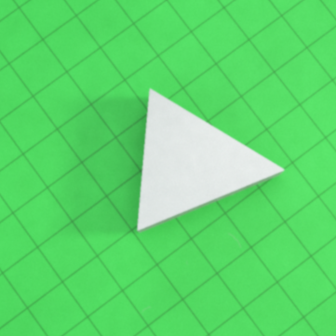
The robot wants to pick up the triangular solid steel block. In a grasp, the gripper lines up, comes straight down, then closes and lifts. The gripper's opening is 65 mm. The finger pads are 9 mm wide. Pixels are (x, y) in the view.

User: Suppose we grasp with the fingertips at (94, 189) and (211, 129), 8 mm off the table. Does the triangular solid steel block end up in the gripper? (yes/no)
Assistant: no
